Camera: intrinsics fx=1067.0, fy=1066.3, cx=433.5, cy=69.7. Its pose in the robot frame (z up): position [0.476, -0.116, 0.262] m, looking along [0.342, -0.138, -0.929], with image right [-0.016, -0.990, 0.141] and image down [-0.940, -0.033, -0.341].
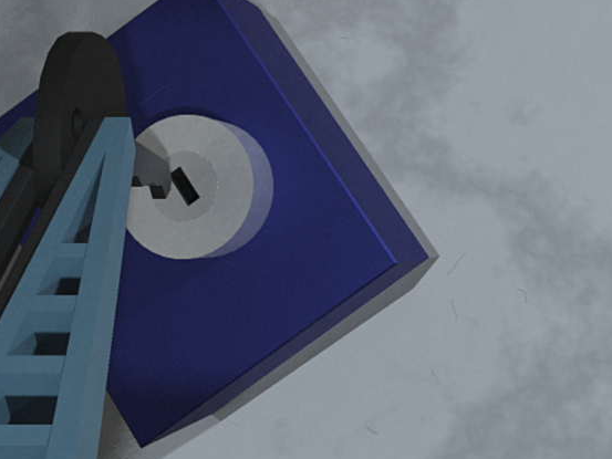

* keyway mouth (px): [184, 186]
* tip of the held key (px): [164, 183]
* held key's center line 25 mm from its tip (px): [122, 158]
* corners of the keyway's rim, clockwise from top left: [168, 174], [180, 166], [200, 197], [188, 206]
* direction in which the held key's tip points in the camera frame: [0.00, 0.25, 0.97]
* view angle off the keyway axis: 22°
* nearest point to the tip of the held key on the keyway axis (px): [165, 184]
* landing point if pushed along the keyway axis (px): [183, 185]
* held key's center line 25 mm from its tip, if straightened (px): [95, 177]
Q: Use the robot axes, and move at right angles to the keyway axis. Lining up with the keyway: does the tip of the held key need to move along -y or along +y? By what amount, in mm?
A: 0.1 mm -y
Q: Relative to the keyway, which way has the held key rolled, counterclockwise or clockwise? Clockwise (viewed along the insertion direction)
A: clockwise
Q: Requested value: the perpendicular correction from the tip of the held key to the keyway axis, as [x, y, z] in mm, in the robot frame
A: [-0.1, -0.1, 0.0]
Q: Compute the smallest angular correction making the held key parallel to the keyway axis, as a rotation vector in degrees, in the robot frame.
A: [-9, -6, 0]
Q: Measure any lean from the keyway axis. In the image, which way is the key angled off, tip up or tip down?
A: Tip down
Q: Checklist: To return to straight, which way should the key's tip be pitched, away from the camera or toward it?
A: The tip should be pitched 8° toward the camera.
